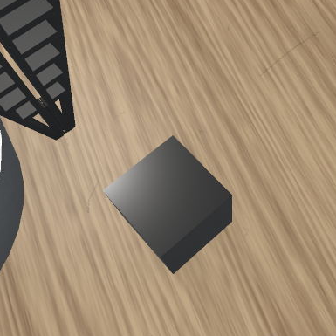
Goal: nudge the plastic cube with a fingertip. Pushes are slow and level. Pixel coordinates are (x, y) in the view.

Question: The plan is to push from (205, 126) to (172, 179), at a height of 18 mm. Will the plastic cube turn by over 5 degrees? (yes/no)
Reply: yes
